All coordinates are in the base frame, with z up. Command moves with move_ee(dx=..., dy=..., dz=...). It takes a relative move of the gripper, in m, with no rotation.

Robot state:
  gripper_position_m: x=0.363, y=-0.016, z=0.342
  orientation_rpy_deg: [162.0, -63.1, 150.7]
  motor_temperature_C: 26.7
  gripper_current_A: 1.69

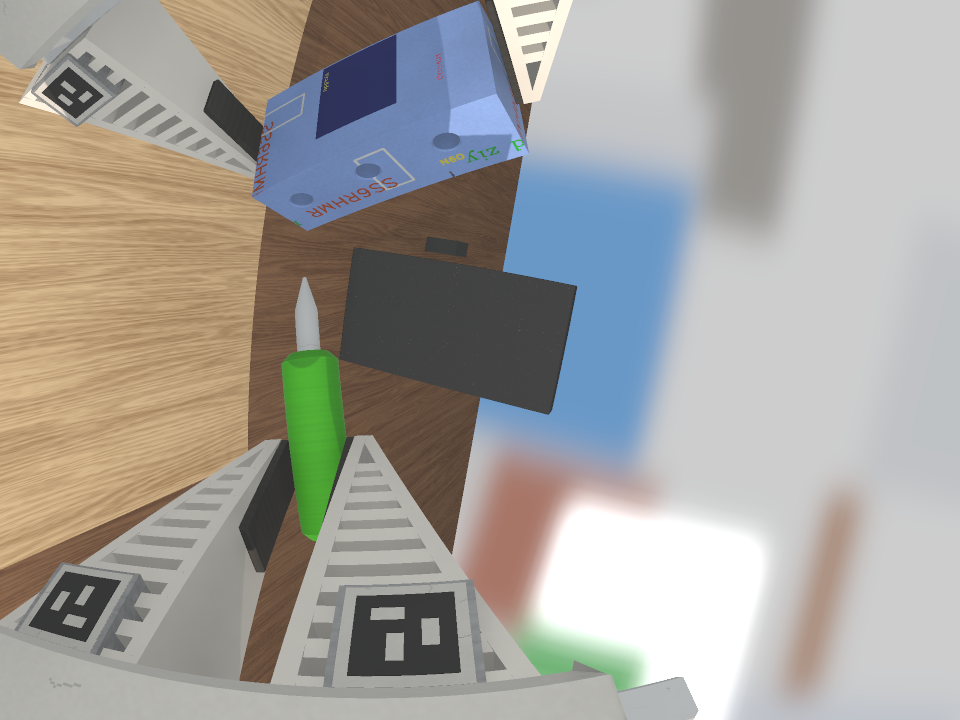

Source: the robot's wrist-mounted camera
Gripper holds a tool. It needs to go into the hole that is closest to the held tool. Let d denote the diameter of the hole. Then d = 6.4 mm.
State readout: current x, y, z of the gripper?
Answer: x=0.363, y=-0.016, z=0.342

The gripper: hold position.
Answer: move_ee(dx=0.000, dy=0.000, dz=0.000)
